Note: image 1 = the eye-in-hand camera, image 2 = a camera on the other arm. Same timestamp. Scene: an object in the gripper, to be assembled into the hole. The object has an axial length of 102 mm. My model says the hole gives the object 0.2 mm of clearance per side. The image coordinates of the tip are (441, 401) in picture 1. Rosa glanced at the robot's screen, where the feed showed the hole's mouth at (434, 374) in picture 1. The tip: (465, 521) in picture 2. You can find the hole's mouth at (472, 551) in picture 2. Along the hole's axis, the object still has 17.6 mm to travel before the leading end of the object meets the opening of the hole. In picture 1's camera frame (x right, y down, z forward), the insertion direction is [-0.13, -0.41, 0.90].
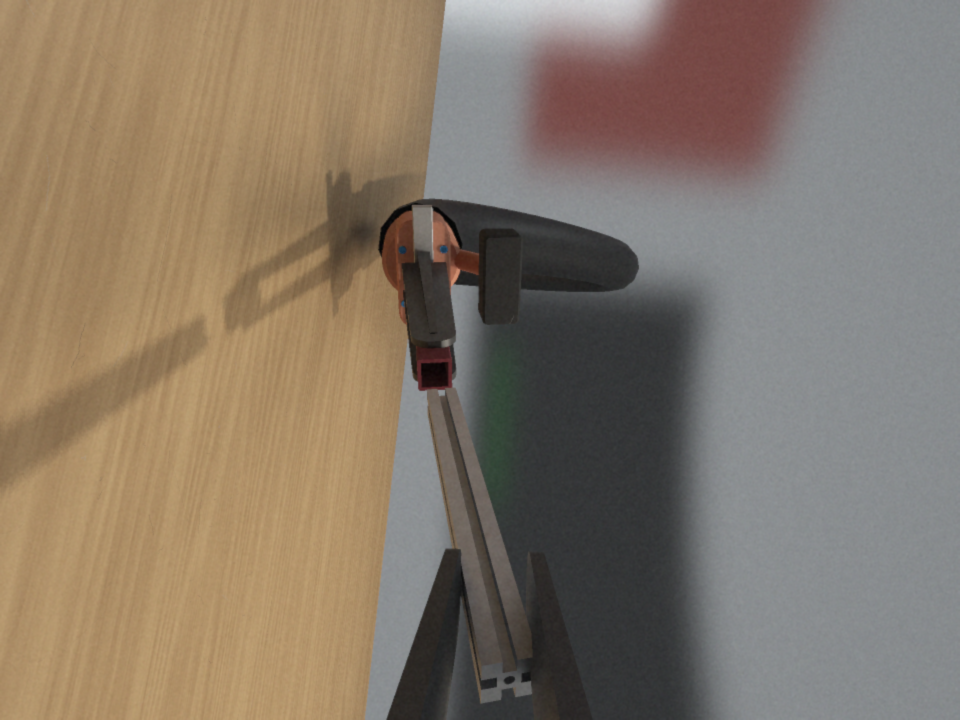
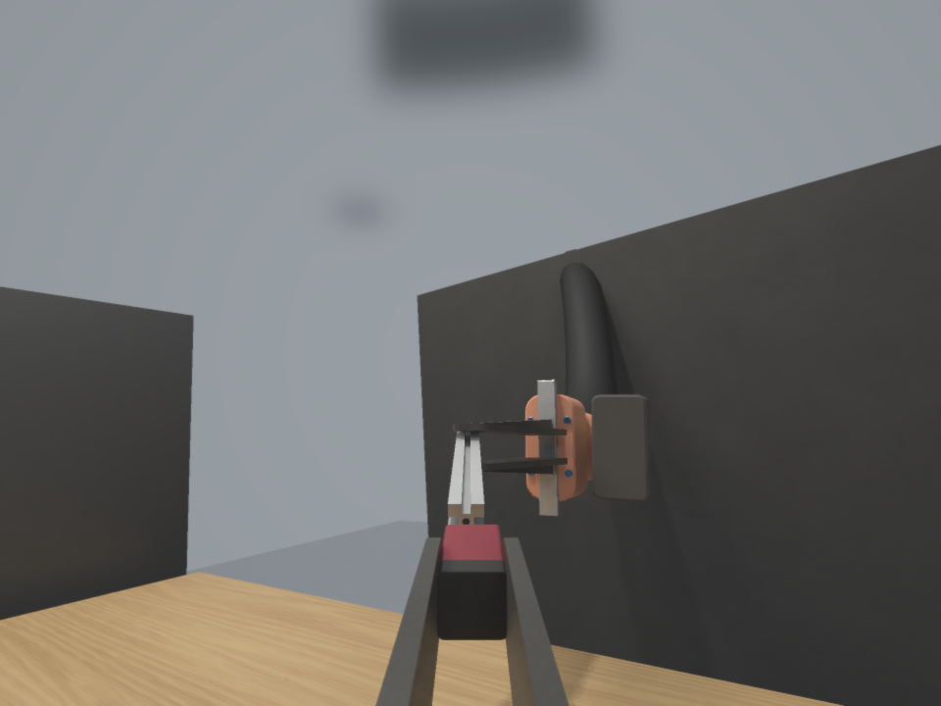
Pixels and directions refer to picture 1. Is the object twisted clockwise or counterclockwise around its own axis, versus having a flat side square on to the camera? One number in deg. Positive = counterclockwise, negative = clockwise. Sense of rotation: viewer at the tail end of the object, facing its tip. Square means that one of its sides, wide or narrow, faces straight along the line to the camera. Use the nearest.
-10.8
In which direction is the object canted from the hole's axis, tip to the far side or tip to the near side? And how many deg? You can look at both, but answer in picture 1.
Near side, 0.5°
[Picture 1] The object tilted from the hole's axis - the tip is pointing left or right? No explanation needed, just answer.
Left
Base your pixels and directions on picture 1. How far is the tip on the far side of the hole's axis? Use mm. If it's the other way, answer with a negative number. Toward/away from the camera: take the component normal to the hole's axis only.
1.9
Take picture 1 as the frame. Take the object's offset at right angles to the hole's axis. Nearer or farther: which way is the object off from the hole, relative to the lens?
Farther
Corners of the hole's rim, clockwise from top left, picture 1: (420, 363), (448, 361), (448, 386), (421, 387)
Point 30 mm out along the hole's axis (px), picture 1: (439, 414)
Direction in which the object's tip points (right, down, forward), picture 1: [-0.19, -0.41, 0.89]
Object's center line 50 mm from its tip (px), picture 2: (467, 470)
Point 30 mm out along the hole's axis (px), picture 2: (472, 512)
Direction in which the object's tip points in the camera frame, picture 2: [0.00, 0.05, -1.00]
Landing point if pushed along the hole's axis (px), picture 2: (465, 546)
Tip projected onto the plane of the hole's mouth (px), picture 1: (438, 378)
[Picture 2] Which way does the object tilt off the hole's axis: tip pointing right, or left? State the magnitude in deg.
Right, 0.2°
